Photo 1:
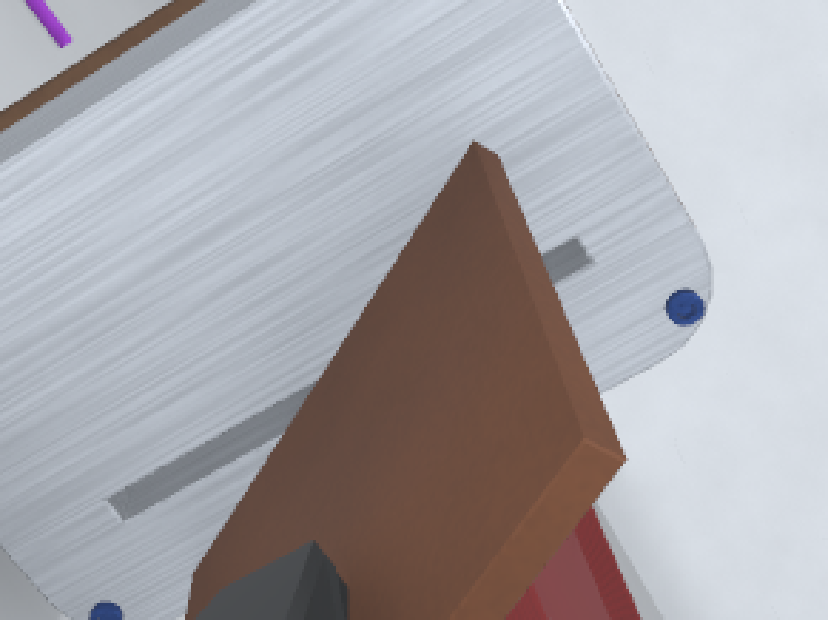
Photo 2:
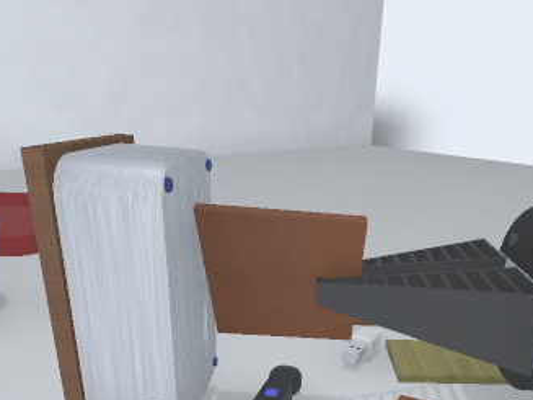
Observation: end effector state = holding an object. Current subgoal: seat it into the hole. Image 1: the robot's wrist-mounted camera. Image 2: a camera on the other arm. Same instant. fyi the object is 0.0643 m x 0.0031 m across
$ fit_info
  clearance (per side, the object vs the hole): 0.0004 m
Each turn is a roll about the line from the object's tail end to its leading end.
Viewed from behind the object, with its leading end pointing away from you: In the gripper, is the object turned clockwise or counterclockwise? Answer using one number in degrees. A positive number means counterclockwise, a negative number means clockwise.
28
